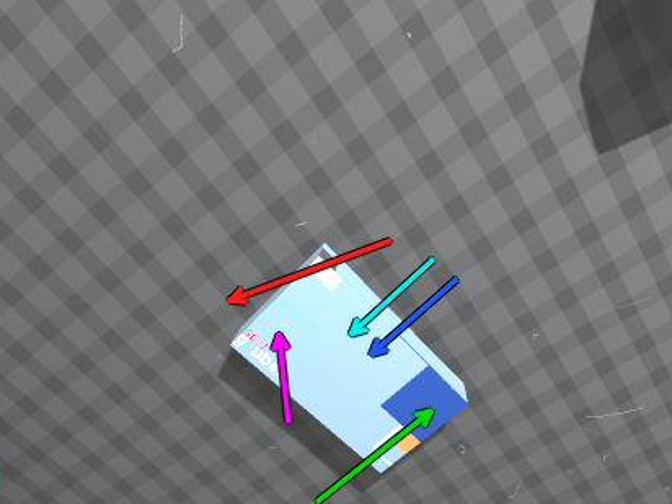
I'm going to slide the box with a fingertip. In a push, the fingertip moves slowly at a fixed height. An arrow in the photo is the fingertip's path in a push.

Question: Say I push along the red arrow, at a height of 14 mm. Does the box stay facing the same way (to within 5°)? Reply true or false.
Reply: false
